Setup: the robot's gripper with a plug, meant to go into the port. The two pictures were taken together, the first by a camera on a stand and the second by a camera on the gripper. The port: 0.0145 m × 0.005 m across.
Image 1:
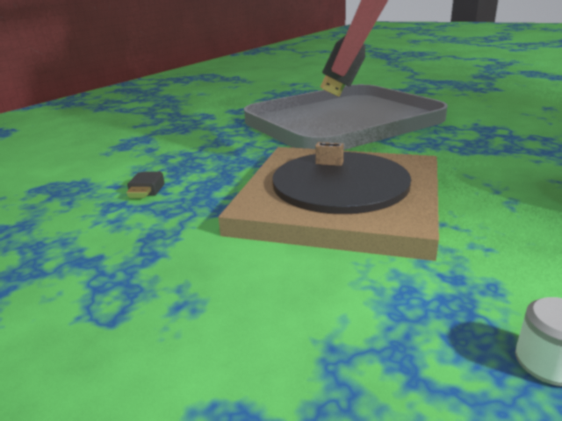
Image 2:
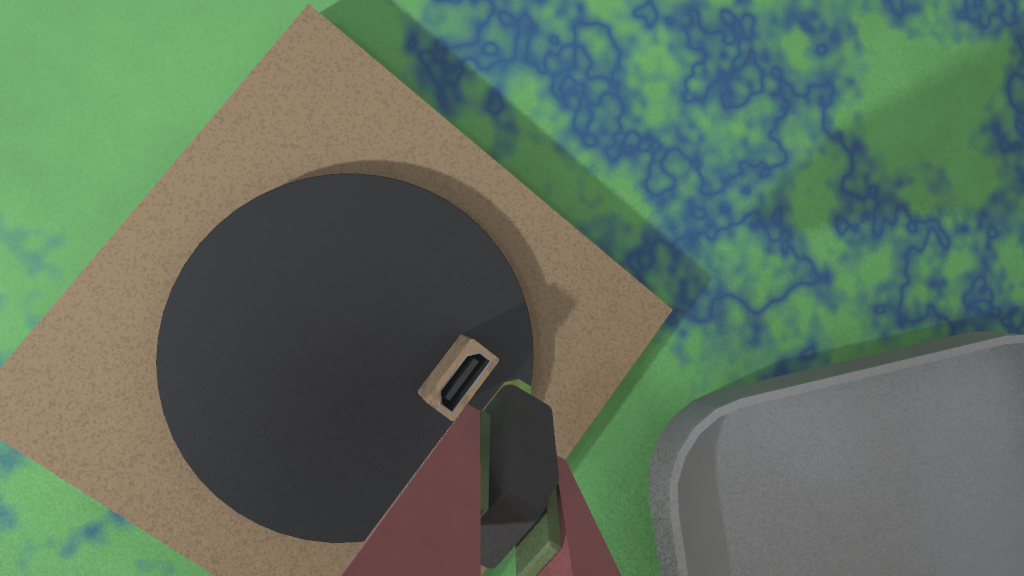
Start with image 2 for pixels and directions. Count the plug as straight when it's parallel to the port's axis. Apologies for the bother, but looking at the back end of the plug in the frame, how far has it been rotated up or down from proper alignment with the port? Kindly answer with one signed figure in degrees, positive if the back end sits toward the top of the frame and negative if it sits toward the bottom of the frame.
-22.6°

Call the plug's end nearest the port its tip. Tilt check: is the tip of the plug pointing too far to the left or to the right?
right

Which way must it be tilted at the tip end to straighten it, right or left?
left

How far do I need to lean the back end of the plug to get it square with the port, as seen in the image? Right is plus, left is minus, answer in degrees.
12.7°

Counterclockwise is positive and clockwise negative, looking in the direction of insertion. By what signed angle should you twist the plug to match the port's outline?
-6.5°
